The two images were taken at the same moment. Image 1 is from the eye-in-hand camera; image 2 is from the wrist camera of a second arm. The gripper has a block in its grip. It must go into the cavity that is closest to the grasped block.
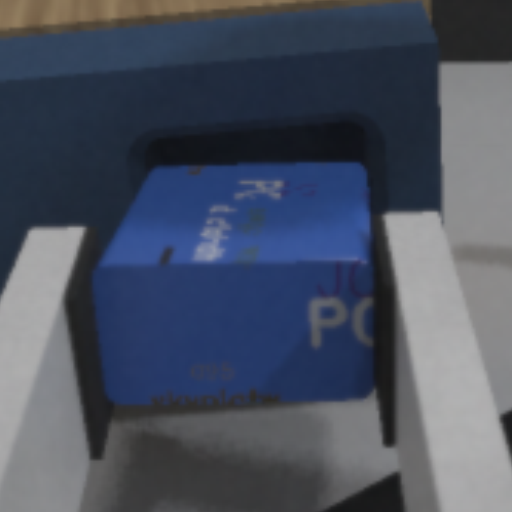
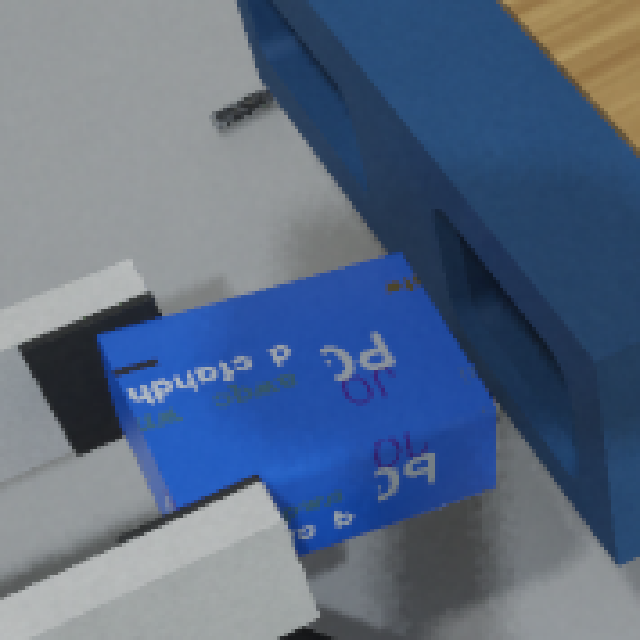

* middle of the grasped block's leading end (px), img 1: (259, 222)
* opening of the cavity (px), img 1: (260, 197)
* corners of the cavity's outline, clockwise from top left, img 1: (139, 145), (368, 124), (375, 246), (160, 264)
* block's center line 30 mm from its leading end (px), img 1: (238, 317)
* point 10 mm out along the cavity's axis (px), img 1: (259, 230)
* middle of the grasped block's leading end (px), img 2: (446, 369)
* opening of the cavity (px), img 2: (505, 343)
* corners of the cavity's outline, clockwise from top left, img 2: (438, 214), (559, 371), (573, 472), (459, 319)
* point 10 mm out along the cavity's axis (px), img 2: (427, 378)
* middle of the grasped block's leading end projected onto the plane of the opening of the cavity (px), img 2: (505, 343)
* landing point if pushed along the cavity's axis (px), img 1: (260, 197)

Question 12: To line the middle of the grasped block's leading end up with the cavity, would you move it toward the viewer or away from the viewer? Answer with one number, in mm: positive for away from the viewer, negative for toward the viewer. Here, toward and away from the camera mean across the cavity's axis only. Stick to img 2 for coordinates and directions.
-0.1

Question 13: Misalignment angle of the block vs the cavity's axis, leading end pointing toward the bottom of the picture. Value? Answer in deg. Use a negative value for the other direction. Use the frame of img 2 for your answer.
7

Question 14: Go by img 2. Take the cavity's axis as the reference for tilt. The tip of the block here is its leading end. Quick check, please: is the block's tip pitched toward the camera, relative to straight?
No

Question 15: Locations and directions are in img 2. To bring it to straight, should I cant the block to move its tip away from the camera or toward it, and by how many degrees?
Tip toward the camera, 4°

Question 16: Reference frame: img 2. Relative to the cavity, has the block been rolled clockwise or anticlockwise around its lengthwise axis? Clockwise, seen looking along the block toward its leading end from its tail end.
clockwise

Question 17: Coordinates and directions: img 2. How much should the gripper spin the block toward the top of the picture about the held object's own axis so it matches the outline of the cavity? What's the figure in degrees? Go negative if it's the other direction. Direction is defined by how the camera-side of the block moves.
3
